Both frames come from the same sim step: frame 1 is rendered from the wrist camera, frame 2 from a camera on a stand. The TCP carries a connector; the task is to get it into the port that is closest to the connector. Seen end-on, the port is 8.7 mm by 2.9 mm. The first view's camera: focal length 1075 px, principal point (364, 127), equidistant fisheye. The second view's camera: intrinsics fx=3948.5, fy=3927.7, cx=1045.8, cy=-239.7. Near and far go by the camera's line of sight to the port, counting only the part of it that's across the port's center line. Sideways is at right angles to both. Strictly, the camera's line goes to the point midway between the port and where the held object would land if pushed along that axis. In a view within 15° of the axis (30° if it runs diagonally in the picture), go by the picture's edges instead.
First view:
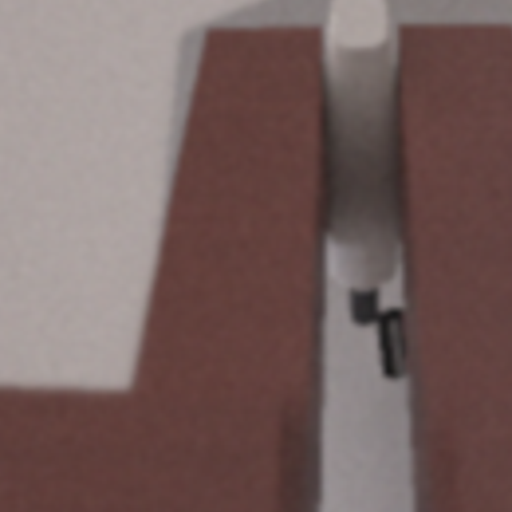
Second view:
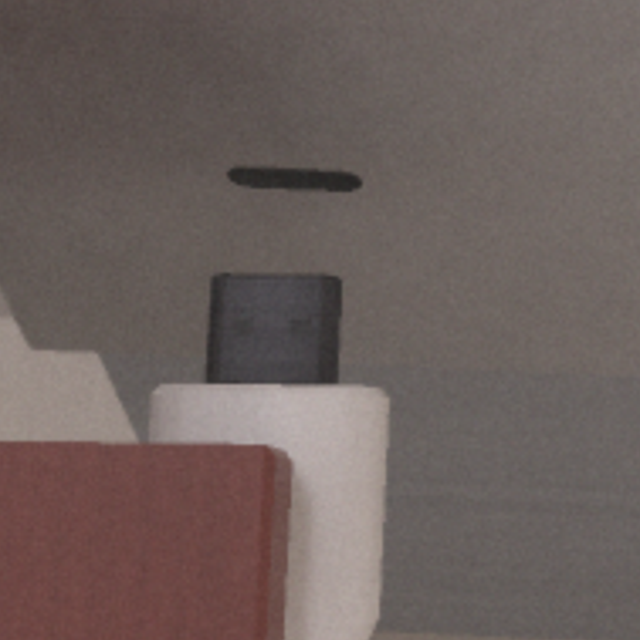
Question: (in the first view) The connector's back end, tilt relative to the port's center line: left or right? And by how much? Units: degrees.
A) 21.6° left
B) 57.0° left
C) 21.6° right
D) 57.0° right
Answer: C
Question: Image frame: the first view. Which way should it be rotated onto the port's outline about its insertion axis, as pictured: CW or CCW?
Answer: CCW
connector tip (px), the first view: (364, 293)
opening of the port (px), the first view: (393, 342)
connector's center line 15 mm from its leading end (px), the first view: (362, 151)
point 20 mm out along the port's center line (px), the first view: (300, 188)
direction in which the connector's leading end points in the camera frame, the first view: [0.01, 0.82, 0.57]
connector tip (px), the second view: (277, 275)
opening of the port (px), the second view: (294, 179)
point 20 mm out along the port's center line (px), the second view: (242, 465)
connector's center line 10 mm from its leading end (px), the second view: (268, 435)
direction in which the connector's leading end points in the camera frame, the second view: [0.01, -0.98, 0.22]
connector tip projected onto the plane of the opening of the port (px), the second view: (294, 179)
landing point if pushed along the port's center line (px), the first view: (393, 342)
